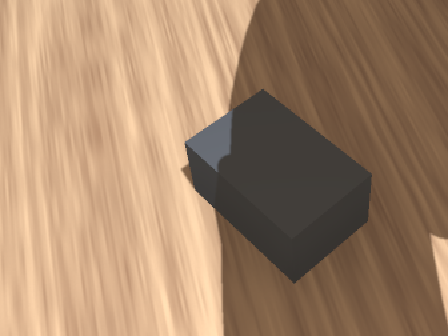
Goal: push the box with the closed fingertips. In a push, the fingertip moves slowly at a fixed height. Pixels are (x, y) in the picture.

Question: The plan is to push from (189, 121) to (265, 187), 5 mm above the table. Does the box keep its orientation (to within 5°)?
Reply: Yes
